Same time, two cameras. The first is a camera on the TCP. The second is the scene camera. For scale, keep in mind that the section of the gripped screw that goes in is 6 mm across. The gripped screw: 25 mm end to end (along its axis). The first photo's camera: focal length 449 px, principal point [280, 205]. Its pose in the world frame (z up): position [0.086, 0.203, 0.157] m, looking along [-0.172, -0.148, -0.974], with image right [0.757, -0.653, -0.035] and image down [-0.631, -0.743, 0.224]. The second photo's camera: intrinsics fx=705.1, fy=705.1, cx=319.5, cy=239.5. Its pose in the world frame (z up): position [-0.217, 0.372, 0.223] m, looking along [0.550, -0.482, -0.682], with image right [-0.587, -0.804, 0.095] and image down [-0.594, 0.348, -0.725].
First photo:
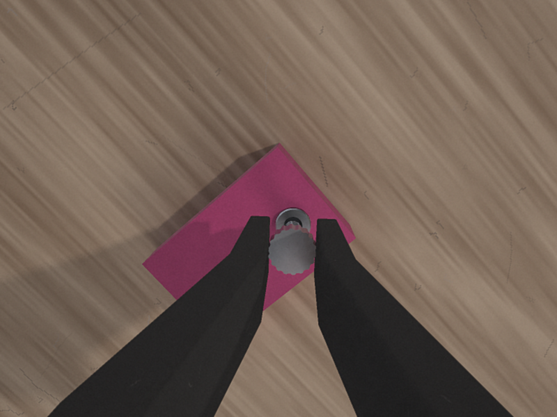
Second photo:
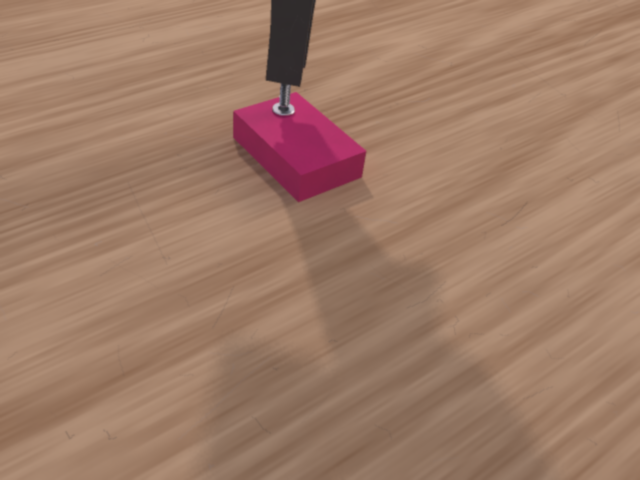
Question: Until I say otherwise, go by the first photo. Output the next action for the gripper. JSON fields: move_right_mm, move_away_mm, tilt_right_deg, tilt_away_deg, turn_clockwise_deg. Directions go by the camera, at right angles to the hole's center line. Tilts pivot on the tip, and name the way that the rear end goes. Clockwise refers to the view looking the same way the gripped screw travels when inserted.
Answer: {"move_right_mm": 0.1, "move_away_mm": -0.3, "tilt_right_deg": 0, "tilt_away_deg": 0, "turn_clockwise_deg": 0}
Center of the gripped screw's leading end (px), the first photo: [292, 228]
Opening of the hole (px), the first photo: [293, 225]
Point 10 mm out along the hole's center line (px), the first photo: [292, 234]
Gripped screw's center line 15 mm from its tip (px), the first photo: [292, 241]
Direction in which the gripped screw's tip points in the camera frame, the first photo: [0.03, -0.22, 0.97]
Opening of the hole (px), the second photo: [283, 108]
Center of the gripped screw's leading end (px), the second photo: [284, 104]
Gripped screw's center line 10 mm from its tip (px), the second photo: [285, 88]
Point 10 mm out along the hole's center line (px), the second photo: [284, 92]
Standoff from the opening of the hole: 3 mm
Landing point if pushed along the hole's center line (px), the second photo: [284, 108]
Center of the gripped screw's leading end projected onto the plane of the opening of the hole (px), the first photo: [292, 226]
